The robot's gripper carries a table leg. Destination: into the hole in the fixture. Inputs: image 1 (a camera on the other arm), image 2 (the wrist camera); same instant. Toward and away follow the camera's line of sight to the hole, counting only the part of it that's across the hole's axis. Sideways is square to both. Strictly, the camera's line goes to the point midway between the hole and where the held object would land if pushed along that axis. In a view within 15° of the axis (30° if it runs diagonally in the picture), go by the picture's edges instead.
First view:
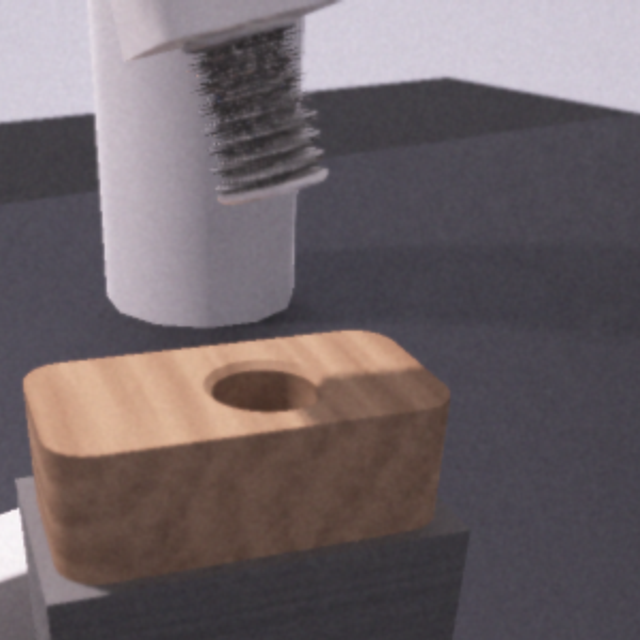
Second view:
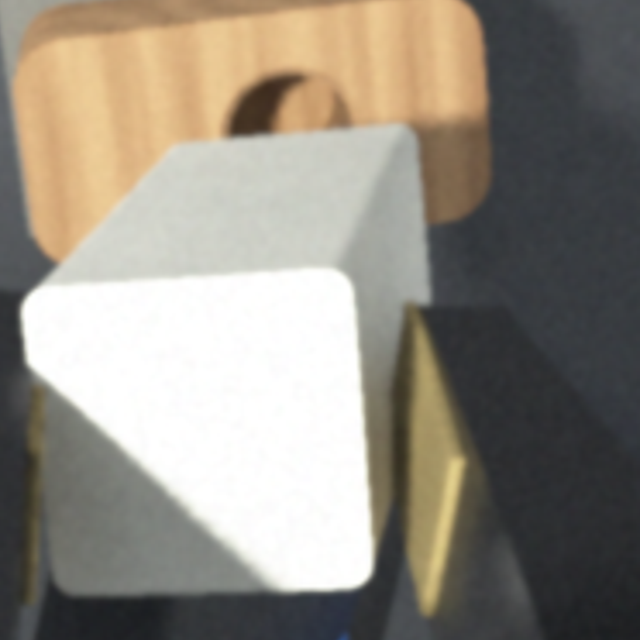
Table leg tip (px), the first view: (273, 190)
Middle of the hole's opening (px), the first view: (265, 384)
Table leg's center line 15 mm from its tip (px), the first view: (248, 73)
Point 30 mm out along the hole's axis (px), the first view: (271, 186)
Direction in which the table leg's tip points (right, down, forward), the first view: [0.23, 0.89, 0.40]
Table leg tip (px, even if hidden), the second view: (317, 227)
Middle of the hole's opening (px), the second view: (291, 137)
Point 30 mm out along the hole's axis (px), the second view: (319, 212)
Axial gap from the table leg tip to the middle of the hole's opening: 30.0 mm
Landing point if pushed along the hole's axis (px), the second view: (290, 150)
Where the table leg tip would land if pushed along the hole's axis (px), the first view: (267, 389)
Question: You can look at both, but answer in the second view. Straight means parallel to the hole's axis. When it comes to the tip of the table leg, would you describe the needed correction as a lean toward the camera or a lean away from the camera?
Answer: Toward
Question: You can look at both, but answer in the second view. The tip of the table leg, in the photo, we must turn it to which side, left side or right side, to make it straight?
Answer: left
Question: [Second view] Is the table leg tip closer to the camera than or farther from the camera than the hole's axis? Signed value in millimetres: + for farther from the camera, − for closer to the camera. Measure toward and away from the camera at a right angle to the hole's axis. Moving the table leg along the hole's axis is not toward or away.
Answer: +1.7
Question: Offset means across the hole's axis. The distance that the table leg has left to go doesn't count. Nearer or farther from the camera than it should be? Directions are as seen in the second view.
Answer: farther
